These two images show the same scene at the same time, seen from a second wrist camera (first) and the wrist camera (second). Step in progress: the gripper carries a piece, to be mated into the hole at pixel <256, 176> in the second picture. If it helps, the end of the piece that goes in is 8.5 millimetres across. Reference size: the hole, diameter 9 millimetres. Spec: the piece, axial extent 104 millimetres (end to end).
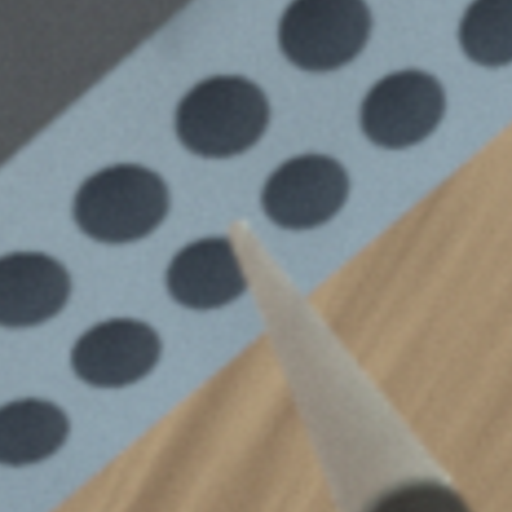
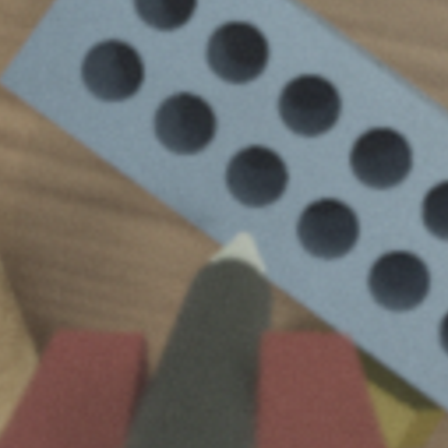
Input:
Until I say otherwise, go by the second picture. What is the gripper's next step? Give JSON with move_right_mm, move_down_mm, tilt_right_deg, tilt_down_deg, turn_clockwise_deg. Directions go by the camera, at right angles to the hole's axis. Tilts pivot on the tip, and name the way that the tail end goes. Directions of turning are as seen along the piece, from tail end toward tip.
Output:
{"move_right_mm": 0.7, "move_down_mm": -5.0, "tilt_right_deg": 0, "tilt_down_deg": 2, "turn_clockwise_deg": 0}
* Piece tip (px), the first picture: (237, 229)
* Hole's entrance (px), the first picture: (222, 117)
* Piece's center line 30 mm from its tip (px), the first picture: (374, 465)
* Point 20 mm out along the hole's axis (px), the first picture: (293, 243)
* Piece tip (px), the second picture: (244, 238)
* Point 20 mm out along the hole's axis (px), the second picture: (250, 201)
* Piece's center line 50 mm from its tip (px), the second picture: (222, 330)
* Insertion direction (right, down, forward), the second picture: [0.02, -0.09, 1.00]
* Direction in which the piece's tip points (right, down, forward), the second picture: [0.02, -0.06, 1.00]
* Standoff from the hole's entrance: 19.3 mm
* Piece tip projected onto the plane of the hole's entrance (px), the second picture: (251, 211)
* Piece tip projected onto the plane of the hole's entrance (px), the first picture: (171, 105)
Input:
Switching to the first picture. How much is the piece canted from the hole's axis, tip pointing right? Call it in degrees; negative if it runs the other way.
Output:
-1.3
